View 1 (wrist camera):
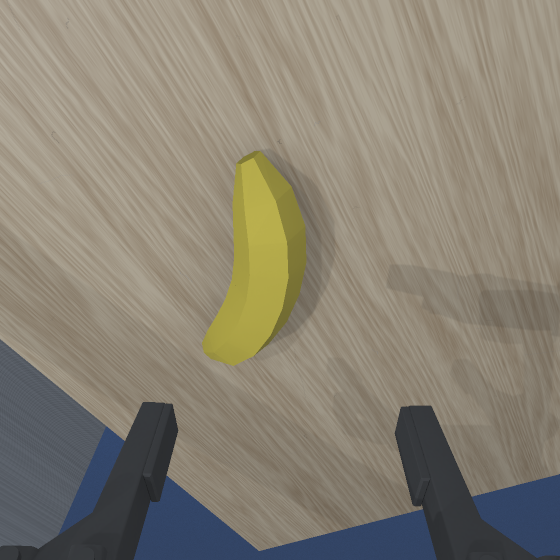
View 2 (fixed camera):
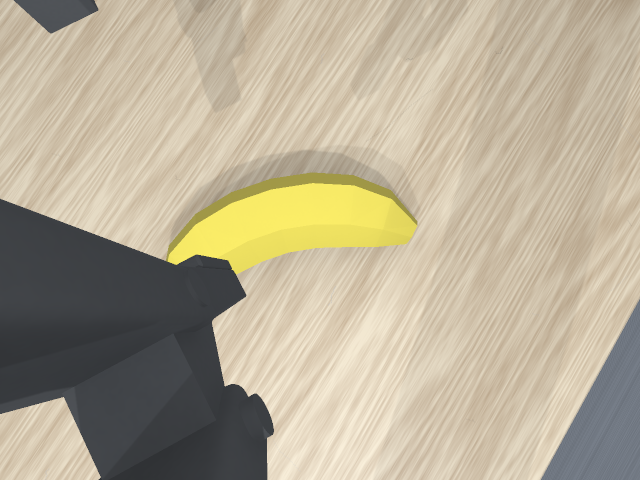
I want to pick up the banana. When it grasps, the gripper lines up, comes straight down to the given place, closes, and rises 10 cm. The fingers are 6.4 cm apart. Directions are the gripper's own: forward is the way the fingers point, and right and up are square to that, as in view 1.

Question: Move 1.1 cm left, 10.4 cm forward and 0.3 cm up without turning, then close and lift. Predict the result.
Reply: It's held firmly, and lifts cleanly.

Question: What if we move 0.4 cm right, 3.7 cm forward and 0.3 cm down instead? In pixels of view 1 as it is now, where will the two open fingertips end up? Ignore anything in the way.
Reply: [210, 340] and [384, 341]

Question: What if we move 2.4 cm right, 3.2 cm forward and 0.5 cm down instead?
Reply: [263, 353] and [441, 355]

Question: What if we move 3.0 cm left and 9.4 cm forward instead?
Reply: [159, 255] and [291, 255]

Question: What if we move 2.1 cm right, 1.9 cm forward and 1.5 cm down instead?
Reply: [253, 401] and [438, 404]

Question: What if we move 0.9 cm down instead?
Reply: [181, 436] and [393, 439]

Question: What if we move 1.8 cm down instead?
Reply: [184, 453] and [389, 456]
